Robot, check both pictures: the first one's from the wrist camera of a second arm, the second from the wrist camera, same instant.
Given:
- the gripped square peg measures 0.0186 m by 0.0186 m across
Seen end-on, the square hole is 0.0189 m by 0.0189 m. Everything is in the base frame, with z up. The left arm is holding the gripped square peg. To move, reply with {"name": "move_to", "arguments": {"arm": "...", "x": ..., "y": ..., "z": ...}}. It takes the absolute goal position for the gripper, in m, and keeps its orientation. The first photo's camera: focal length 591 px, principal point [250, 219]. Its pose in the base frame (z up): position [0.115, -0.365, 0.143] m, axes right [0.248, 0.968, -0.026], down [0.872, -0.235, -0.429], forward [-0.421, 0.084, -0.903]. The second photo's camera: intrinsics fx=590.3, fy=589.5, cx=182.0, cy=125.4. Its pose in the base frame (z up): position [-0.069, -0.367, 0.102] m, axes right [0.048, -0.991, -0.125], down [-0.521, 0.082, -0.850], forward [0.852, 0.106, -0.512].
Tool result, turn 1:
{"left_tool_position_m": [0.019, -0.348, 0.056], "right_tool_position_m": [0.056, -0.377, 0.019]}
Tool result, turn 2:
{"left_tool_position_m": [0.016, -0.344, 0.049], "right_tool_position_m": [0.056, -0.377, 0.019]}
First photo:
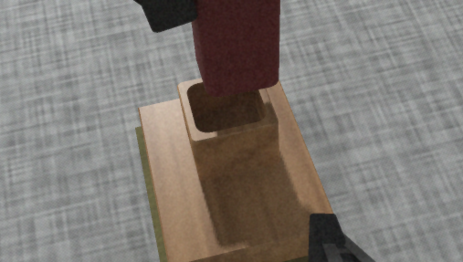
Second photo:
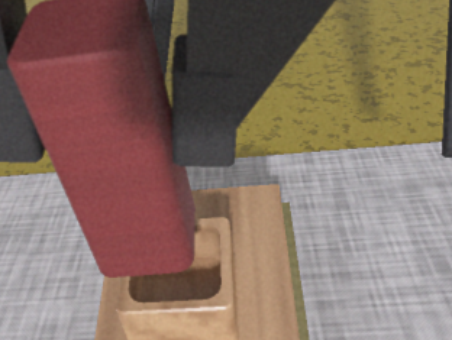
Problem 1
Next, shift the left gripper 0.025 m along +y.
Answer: {"name": "move_to", "arguments": {"arm": "left", "x": 0.016, "y": -0.319, "z": 0.049}}
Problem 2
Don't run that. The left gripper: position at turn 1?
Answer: [0.019, -0.348, 0.056]
